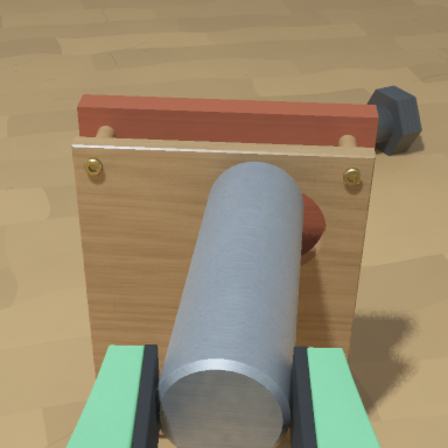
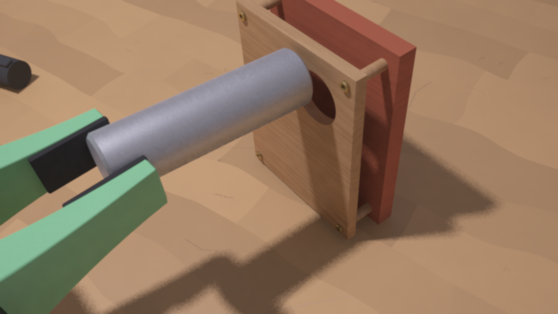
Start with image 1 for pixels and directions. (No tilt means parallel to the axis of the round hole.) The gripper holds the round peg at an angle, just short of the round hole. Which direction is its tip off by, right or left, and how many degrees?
Right, 2.8 degrees
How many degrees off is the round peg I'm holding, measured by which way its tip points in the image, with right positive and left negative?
2.8°
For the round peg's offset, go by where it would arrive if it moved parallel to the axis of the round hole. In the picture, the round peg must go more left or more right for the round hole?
More right
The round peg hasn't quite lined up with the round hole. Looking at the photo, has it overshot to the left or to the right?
It has overshot to the left.
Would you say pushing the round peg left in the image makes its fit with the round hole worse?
Yes
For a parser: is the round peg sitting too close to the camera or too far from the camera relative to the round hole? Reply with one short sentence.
It is too close to the camera.
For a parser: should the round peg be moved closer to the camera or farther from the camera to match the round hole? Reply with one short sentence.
It should be moved farther from the camera.
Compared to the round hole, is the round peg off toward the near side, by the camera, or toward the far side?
Toward the near side, 10 mm.
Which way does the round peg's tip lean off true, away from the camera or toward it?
Away
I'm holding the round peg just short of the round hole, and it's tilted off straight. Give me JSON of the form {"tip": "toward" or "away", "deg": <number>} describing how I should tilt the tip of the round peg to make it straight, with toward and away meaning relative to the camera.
{"tip": "toward", "deg": 1.6}
